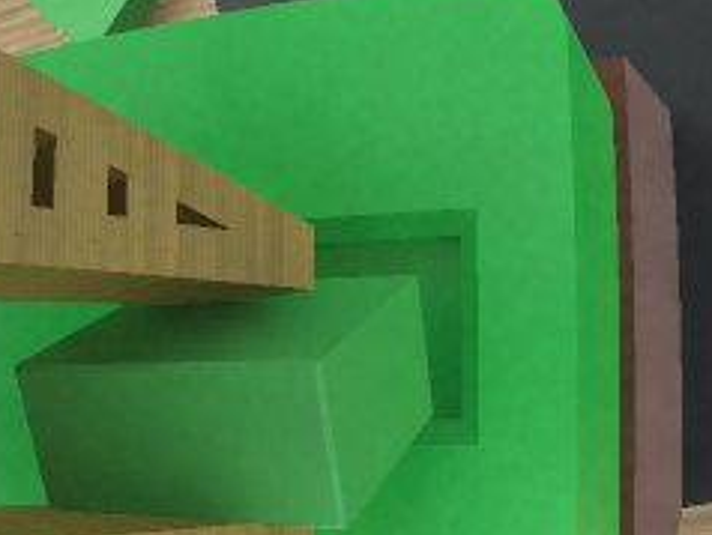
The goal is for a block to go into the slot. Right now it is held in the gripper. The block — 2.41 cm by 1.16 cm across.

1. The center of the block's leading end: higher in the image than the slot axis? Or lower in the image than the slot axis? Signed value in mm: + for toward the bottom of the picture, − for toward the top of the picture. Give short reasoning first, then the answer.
Leading end at (289, 346), slot at (298, 330)
Gap along the axis ≈ 2.2 mm
Pushed straight in, it lands at (300, 347)
Its miss has a component of 16.7 px toward the bottom of the picture
Scale that way ≈ 11.61 px/mm
Offset = 16.7 / 11.61 = 1.4 mm
Final answer: 1.4

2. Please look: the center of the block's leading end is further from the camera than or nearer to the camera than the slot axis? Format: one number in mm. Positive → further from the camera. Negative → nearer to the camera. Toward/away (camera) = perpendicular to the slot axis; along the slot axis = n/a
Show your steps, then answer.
Leading end at (289, 346), slot at (298, 330)
Gap along the axis ≈ 2.2 mm
Pushed straight in, it lands at (300, 347)
Its miss has a component of 3.9 px nearer to the camera
Scale that way ≈ 10.6 px/mm
Offset = 3.9 / 10.6 = 0.4 mm
Final answer: -0.4

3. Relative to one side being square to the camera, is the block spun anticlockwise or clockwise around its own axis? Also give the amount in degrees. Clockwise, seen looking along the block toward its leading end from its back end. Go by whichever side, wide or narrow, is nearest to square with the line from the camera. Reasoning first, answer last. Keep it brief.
Across its leading end, its midline runs from (279, 280) to (300, 410)
Square to the camera, that would run from (246, 292) to (333, 400)
So it's rolled about 34° clockwise
Final answer: clockwise, 34°

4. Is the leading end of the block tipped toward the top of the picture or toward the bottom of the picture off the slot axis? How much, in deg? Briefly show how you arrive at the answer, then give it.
Leading end at (289, 346)
20 mm back along its center line: (174, 440)
If it were straight, that would be at (165, 335)
The difference has a component of 104.7 px toward the bottom of the picture
At about 14.83 px/mm, that's 104.7 / 14.83 = 7.1 mm
Its back end leans asin(7.1 / 20) = 21° that way, so its leading end points toward the top of the picture
Final answer: up, 21°

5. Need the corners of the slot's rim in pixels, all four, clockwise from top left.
(160, 251), (454, 232), (455, 421), (160, 419)

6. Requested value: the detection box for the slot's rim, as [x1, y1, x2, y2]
[160, 232, 455, 421]

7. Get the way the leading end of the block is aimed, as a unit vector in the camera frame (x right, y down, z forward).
[0.35, -0.37, 0.86]

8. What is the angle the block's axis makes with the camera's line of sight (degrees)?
30°

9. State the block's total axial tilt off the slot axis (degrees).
21°
